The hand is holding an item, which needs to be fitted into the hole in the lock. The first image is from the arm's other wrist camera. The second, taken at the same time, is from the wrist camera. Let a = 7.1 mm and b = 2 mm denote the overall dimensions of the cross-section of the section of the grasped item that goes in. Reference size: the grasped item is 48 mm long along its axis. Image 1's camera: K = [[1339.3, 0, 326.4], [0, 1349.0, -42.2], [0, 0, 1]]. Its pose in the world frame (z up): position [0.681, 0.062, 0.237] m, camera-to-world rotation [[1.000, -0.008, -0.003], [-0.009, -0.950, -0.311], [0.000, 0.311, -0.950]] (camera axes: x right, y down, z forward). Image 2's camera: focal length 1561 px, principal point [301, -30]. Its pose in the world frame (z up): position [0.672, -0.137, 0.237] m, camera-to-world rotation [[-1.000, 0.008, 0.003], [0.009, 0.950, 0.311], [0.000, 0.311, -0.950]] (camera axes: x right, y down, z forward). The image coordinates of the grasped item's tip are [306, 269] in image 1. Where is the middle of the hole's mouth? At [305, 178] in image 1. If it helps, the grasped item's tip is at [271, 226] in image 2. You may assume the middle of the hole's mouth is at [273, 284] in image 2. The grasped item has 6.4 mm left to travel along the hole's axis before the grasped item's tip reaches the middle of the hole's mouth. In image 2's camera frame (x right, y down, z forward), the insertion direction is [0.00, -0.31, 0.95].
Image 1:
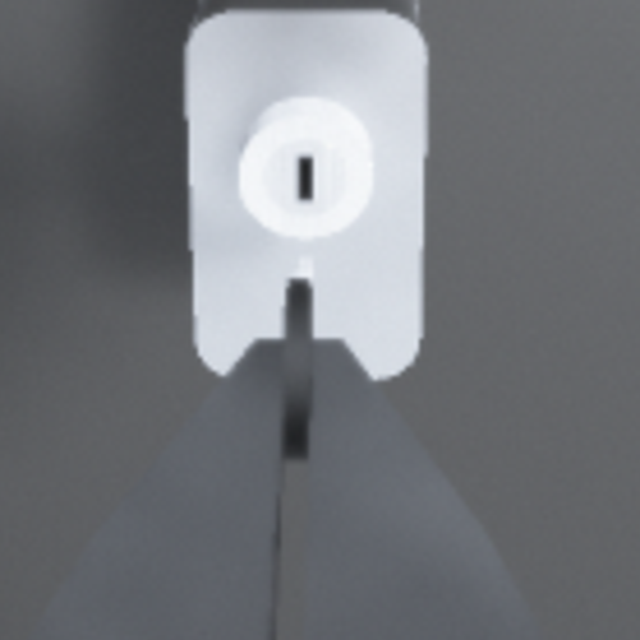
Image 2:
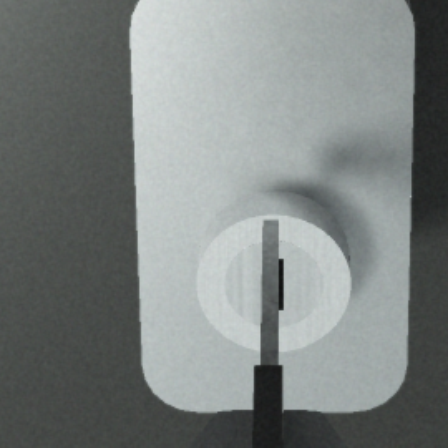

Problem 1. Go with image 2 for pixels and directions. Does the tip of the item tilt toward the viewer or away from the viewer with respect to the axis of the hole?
toward

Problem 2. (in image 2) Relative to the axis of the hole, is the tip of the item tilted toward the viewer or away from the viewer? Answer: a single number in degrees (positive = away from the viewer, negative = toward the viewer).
-14

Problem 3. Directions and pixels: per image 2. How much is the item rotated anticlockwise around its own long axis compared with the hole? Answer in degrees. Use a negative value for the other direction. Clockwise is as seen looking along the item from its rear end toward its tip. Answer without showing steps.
0

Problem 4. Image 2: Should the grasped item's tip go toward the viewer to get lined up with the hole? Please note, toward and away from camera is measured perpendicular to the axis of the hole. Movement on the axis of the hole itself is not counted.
no

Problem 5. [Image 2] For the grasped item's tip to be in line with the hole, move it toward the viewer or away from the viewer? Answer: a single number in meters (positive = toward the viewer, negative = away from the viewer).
-0.012

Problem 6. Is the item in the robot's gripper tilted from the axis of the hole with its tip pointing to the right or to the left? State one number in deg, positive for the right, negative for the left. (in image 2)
-1
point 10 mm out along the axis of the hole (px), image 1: [304, 210]
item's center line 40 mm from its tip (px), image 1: [298, 371]
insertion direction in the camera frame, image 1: [0.00, -0.31, 0.95]
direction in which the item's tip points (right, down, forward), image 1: [0.01, -0.08, 1.00]
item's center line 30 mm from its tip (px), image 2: [269, 408]
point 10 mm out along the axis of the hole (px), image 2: [272, 324]
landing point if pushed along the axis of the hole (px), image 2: [272, 203]
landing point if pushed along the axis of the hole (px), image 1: [306, 247]

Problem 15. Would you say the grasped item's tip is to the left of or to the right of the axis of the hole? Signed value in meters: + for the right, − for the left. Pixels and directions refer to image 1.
0.001
